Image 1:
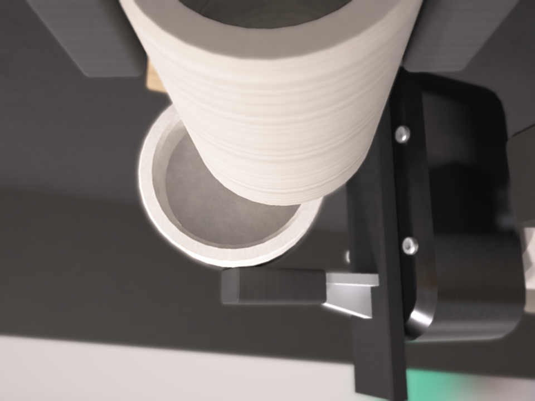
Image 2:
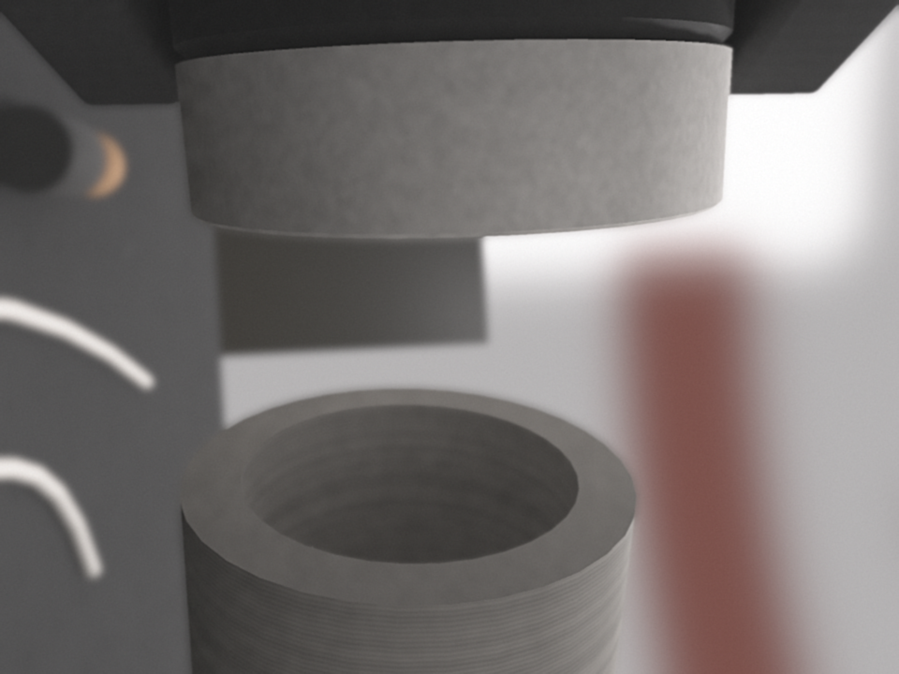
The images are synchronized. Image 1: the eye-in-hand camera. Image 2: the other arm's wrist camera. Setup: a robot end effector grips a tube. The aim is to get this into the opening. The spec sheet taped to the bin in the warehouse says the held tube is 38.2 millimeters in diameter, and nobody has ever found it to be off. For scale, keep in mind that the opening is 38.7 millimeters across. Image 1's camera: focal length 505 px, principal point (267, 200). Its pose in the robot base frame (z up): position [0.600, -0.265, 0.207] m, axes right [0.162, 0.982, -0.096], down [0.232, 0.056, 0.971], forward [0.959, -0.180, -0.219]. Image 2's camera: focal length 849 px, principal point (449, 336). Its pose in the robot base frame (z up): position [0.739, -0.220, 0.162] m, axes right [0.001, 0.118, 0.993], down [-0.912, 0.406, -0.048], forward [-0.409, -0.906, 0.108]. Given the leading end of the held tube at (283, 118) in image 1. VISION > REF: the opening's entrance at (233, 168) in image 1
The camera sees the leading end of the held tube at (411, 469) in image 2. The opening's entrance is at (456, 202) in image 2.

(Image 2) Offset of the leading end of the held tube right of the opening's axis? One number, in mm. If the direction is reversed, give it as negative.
-4.8
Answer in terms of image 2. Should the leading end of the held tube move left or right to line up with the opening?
right
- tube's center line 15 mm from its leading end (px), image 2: (407, 616)
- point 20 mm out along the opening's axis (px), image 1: (226, 142)
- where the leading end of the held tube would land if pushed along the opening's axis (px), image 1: (280, 149)
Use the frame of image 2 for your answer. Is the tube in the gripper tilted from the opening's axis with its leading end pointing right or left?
right
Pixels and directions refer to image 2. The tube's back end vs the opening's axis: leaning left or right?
left
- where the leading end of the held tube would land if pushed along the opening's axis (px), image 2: (401, 219)
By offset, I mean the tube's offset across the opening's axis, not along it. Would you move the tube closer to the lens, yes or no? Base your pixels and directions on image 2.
No
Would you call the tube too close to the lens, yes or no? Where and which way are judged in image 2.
Yes
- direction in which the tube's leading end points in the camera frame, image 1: [0.06, 0.27, 0.96]
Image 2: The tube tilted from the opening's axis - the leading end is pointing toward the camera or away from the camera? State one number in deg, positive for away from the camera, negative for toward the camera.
-3
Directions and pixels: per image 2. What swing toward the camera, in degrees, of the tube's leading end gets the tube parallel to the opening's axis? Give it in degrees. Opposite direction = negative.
-3
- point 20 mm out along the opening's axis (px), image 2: (461, 404)
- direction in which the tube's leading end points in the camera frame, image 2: [0.04, -0.95, -0.31]
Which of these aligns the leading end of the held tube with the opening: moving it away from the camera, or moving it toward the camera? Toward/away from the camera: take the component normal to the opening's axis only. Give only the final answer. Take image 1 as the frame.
toward
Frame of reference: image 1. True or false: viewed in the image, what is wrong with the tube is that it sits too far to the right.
True
